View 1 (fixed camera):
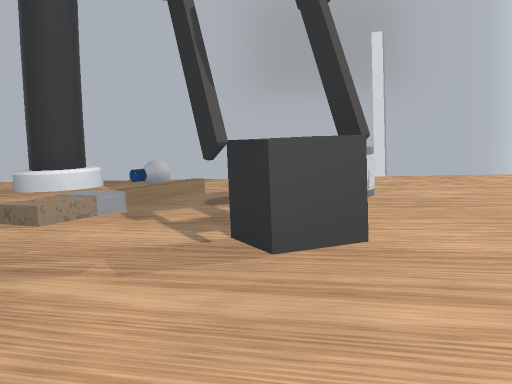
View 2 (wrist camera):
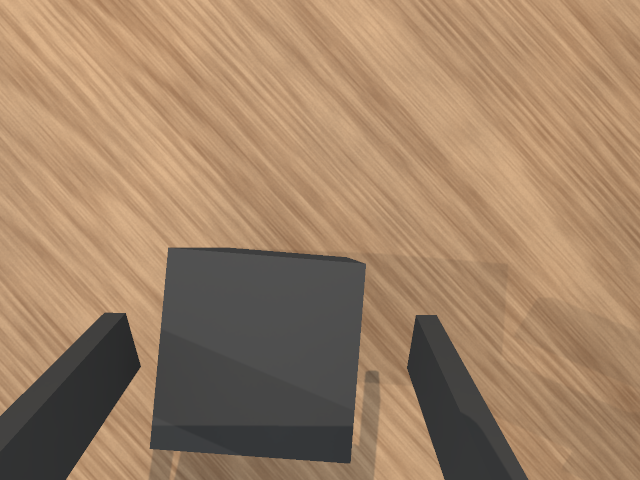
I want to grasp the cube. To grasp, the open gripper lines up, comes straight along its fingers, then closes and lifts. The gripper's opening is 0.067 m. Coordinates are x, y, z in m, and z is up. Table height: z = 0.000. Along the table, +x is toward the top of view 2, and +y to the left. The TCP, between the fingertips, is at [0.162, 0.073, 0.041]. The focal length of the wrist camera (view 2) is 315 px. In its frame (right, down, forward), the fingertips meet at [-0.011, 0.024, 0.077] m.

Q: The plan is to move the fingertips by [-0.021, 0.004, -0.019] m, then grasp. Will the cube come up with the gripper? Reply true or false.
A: true
